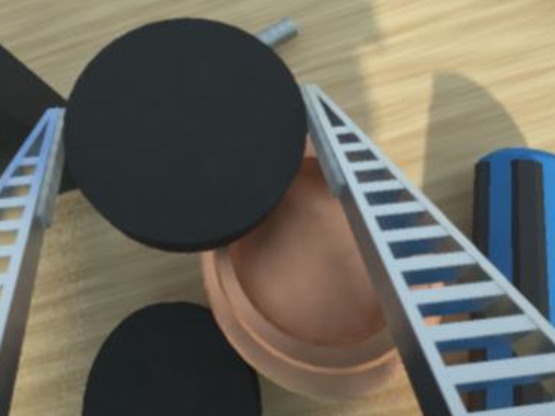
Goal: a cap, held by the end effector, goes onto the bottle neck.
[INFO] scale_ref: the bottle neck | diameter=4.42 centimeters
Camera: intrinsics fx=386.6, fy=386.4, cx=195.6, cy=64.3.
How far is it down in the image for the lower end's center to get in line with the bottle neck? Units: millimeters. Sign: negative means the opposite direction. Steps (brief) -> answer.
Lower end at (187, 137), bottle neck at (314, 240)
Gap along the axis ≈ 11.4 mm
Pushed straight on, it lands at (198, 153)
Its miss has a component of 92.9 px up in the image
Scale that way ≈ 4.49 px/mm
Offset = 92.9 / 4.49 = 20.7 mm
So: +20.7

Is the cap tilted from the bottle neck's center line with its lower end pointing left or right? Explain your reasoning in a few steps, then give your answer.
Lower end at (187, 137)
10 mm back along its center line: (185, 118)
If it were straight, that would be at (175, 120)
The difference has a component of 10.0 px right
At about 4.77 px/mm, that's 10.0 / 4.77 = 2.1 mm
Its tail end leans asin(2.1 / 10) = 12° that way, so its lower end points left
So: left

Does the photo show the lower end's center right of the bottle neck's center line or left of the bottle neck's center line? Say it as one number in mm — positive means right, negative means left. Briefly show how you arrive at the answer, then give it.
Lower end at (187, 137), bottle neck at (314, 240)
Gap along the axis ≈ 11.4 mm
Pushed straight on, it lands at (198, 153)
Its miss has a component of 108.5 px left
Scale that way ≈ 4.37 px/mm
Offset = 108.5 / 4.37 = 24.8 mm
So: -24.8
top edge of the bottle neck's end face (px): (300, 143)
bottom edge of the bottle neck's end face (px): (332, 368)
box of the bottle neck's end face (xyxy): [215, 143, 428, 368]
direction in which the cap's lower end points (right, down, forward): [0.02, 0.54, 0.84]
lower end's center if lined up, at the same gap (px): (316, 233)
